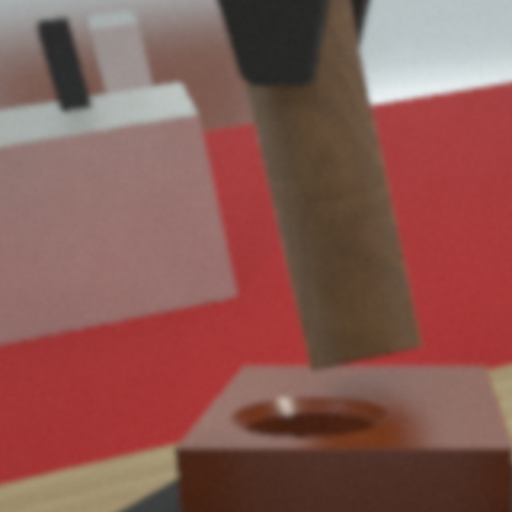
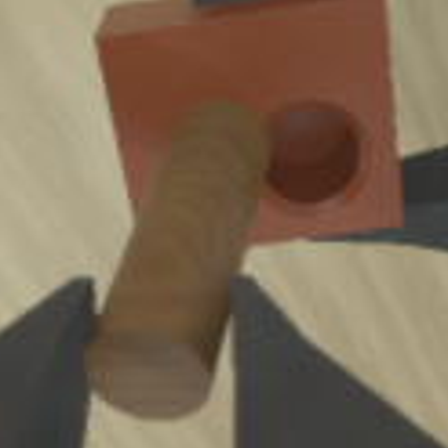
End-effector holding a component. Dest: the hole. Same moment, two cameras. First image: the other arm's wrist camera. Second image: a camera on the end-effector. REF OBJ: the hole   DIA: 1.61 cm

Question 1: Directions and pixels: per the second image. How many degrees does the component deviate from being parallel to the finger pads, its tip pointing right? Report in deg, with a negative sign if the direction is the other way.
+10
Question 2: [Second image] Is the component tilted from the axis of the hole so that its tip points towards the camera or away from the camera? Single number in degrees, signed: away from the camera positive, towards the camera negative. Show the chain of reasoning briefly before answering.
Tip at (220, 143)
50 mm back along its center line: (146, 376)
If it were straight, that would be at (221, 294)
The difference has a component of 82.9 px away from the camera
At about 7.67 px/mm, that's 82.9 / 7.67 = 10.8 mm
Its tail end leans asin(10.8 / 50) = 12° that way, so its tip points towards the camera
Answer: -12
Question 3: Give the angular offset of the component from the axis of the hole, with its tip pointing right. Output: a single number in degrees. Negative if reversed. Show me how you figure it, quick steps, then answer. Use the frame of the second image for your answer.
Tip at (220, 143)
50 mm back along its center line: (146, 376)
If it were straight, that would be at (221, 294)
The difference has a component of 89.8 px left
At about 8.81 px/mm, that's 89.8 / 8.81 = 10.2 mm
Its tail end leans asin(10.2 / 50) = 12° that way, so its tip points right
Answer: +12
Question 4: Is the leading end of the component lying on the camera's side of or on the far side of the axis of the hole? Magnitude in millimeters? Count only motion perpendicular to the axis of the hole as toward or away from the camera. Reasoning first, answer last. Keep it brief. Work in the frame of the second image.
The second image: tip at (220, 143), hole at (309, 160)
The first image: tip at (366, 358), hole at (310, 415)
Let g be the gap along the axis, d the offset away from the second image's camera, and s the offset to the right in the second image
s ≈ -13.3 mm
In the second image it looks -5.6 mm out along the axis: 0.35 g + 0.93 d + 0.11 s = -5.6
In the first image it looks 7.4 mm out along the axis: 0.97 g + 0.04 d - 0.26 s = 7.4
Solving: g = 4.3 mm, d = -6.1 mm
Answer: camera's side, 6.1 mm
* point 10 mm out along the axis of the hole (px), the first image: (306, 334)
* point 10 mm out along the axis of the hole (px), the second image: (315, 183)
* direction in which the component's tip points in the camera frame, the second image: [0.17, -0.69, 0.71]
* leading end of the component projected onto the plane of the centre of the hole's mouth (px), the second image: (220, 134)
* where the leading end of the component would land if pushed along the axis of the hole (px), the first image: (367, 390)
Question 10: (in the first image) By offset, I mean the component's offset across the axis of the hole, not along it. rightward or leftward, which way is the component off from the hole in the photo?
rightward
